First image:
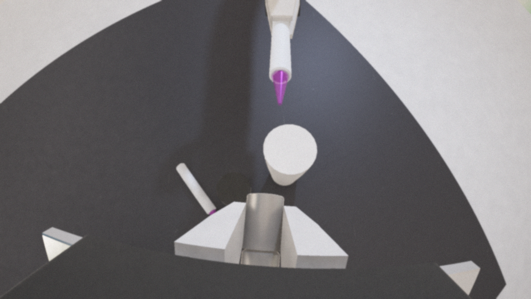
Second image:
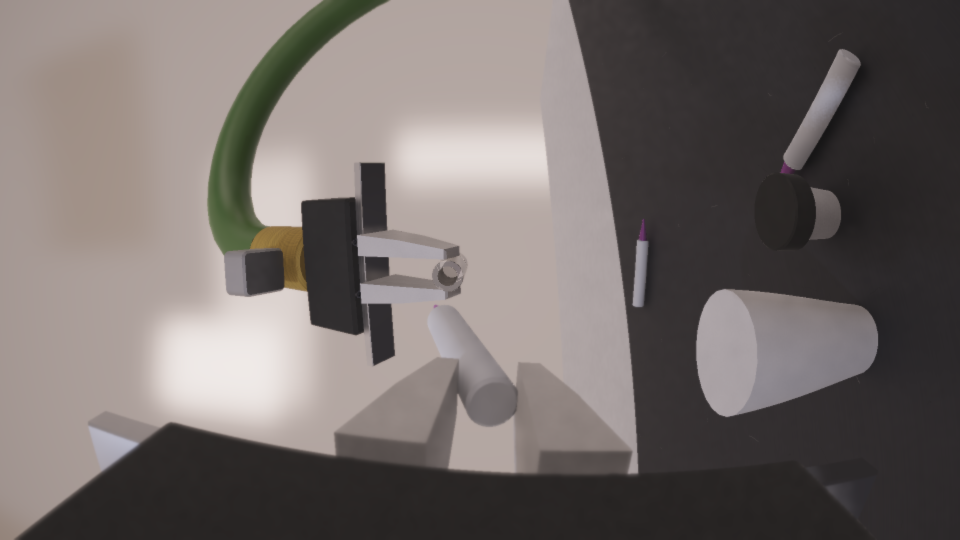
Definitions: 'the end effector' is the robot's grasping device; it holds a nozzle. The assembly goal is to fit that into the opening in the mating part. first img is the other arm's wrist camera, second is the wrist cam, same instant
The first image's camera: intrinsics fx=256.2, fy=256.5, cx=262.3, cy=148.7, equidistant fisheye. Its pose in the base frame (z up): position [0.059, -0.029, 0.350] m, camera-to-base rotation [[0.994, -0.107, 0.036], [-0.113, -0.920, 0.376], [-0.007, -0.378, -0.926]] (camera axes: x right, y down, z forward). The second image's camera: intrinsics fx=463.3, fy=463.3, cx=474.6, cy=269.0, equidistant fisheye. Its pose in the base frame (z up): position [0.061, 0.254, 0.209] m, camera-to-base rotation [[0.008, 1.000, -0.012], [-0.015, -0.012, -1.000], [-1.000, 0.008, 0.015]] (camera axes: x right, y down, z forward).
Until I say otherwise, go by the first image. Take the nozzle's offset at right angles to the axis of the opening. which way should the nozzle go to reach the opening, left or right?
left

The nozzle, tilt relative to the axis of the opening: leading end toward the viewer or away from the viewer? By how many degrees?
15 degrees toward

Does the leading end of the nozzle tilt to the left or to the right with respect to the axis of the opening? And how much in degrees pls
1 degree right
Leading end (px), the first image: [279, 104]
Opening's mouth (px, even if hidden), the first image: [265, 196]
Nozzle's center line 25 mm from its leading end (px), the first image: [280, 76]
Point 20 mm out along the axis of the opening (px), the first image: [268, 157]
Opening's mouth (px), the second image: [447, 276]
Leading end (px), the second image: [435, 306]
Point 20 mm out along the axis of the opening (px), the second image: [443, 283]
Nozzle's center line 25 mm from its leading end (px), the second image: [444, 320]
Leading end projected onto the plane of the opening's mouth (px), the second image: [447, 283]
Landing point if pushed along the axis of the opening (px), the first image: [273, 197]
